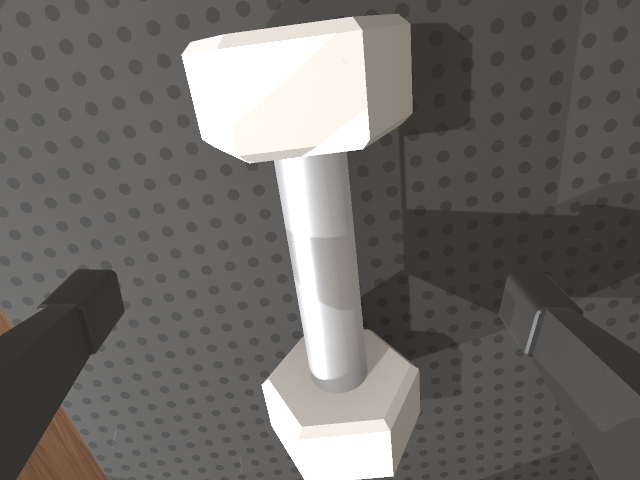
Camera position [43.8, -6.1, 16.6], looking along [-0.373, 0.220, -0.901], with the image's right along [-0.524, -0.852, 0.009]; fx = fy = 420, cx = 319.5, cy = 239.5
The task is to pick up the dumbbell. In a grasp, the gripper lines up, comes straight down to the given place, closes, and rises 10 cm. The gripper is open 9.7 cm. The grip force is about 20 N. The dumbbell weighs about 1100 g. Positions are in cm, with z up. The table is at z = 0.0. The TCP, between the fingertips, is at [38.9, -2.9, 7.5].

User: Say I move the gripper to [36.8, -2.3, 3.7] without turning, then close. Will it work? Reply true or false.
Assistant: false

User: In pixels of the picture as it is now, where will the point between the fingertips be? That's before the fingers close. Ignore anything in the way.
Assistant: [327, 283]

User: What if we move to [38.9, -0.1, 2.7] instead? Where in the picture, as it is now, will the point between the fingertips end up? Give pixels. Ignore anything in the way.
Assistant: [248, 257]

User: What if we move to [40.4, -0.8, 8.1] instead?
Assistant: [201, 302]

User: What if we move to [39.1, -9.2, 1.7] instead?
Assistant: [464, 115]
